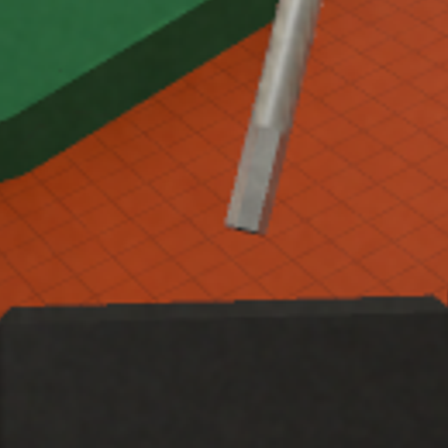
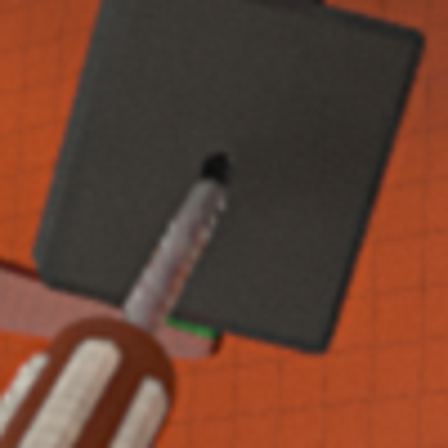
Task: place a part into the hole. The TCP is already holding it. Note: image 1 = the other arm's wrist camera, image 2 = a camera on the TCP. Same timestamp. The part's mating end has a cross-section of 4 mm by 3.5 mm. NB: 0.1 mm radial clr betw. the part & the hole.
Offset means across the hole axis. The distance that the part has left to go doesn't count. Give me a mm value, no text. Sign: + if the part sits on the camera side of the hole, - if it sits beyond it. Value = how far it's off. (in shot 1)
2
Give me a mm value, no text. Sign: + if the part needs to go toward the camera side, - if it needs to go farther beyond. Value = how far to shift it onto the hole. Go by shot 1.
-2
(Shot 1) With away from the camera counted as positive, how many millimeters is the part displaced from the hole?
-2 mm
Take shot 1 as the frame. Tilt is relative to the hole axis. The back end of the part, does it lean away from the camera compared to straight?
No
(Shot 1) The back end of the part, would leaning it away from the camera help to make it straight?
Yes
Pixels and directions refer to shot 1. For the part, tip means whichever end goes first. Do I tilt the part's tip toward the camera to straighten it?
Yes.
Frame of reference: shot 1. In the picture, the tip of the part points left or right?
left
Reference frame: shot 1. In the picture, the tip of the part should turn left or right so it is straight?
right
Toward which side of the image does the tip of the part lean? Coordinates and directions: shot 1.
Left
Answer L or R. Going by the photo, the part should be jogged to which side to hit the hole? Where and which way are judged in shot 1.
L
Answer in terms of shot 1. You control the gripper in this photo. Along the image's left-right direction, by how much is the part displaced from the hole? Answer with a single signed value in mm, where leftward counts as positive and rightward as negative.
-2 mm
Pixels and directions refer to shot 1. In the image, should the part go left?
Yes
